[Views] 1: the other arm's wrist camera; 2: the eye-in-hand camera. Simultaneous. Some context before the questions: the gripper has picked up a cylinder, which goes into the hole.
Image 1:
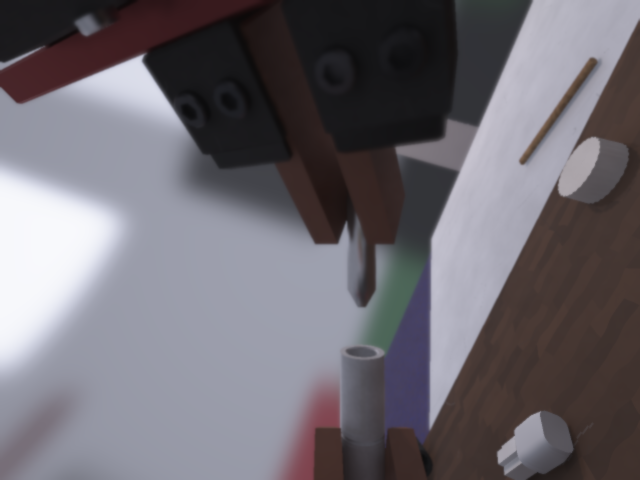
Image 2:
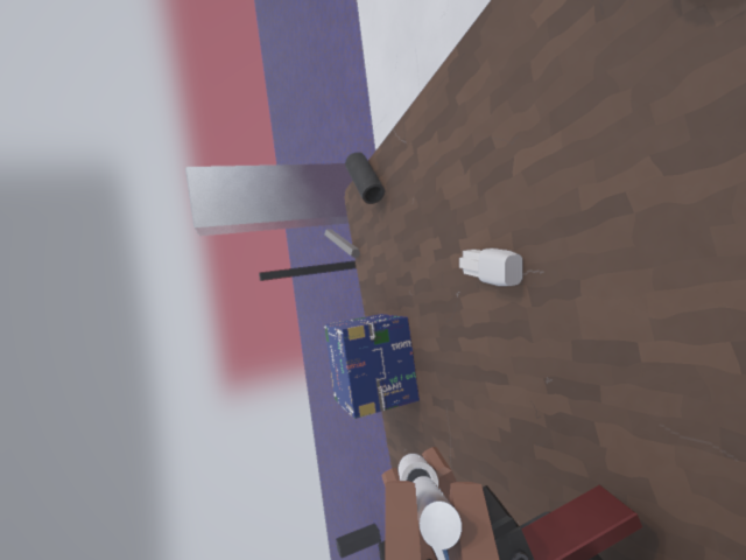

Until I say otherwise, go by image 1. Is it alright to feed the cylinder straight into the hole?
Yes. It's lined up and straight, so slide it straight in.
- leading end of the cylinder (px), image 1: (361, 306)
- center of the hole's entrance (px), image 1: (362, 351)
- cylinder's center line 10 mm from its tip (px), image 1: (361, 261)
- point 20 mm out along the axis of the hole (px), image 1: (361, 260)
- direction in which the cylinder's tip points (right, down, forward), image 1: [0.00, 1.00, -0.01]
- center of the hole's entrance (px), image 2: (419, 482)
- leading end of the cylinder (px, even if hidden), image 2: (422, 489)
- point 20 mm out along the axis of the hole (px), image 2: (426, 496)
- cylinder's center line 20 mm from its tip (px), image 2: (431, 507)
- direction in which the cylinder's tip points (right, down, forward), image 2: [0.04, 0.35, 0.94]
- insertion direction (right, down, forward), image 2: [0.04, 0.35, 0.94]
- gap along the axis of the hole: 9.9 mm
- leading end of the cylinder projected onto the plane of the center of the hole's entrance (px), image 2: (419, 482)
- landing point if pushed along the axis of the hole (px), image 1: (361, 351)
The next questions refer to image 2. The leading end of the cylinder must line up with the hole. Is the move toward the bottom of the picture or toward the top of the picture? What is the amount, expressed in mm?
0.1 mm up
